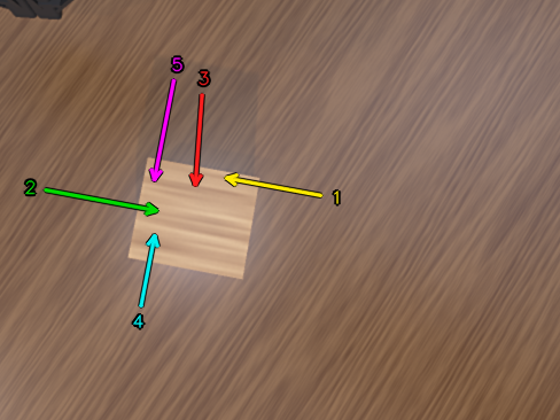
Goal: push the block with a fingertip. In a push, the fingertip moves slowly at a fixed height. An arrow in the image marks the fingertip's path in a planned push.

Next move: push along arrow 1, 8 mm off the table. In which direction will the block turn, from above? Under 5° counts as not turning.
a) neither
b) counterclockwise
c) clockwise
b
